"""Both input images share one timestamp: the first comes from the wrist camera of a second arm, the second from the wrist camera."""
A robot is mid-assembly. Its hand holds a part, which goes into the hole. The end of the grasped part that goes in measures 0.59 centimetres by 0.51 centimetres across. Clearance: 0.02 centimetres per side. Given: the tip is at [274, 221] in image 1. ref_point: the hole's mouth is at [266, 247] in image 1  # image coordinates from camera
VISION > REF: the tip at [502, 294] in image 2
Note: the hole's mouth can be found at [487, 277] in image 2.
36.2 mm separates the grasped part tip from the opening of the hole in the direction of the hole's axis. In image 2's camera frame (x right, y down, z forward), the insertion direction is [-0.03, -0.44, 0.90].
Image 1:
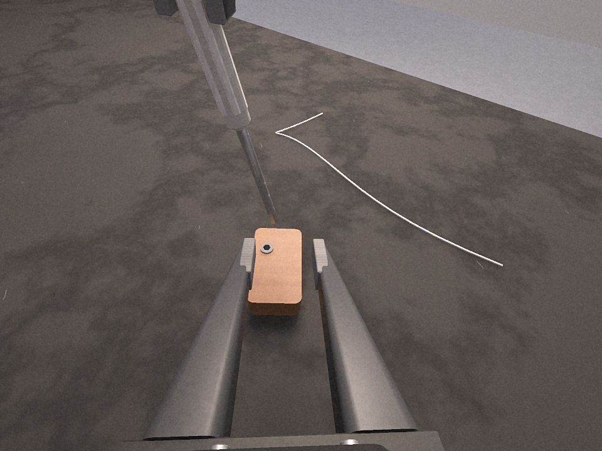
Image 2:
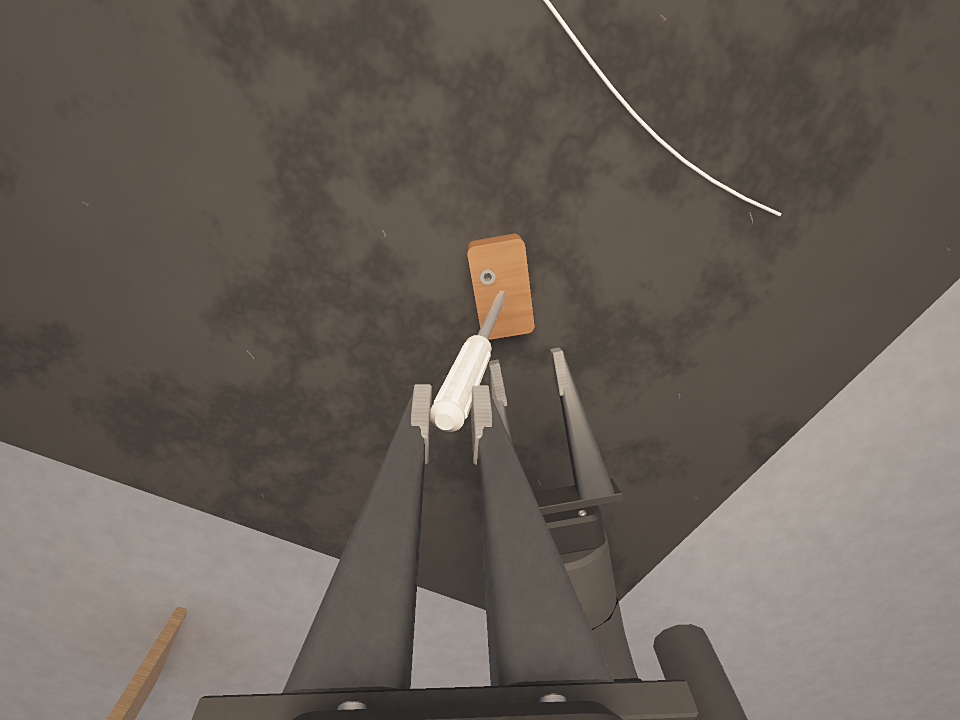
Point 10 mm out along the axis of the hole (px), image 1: [266, 239]
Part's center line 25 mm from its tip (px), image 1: [265, 196]
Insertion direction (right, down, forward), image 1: [-0.05, 0.66, 0.75]
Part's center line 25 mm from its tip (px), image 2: [495, 308]
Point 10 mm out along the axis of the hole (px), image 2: [488, 280]
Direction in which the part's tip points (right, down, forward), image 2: [0.20, -0.46, 0.86]
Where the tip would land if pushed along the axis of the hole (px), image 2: [498, 279]
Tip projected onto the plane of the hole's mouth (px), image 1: [275, 250]

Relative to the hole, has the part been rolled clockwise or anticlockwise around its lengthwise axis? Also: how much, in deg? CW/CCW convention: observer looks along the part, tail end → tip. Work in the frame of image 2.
Can't tell exactly from this view: probably between 28° clockwise and 1° anticlockwise. A closer look or another angle would help.

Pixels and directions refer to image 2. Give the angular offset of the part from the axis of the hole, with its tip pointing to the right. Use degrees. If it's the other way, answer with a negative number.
13

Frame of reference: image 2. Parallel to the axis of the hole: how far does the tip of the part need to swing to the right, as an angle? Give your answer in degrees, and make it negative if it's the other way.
-13

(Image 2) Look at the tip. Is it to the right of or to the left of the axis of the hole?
Right

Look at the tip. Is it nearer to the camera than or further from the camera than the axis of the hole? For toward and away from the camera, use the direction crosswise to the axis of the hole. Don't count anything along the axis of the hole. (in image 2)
Further

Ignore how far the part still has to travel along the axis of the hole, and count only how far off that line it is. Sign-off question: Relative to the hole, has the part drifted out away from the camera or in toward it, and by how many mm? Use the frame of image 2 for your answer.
Out away from the camera, 3 mm
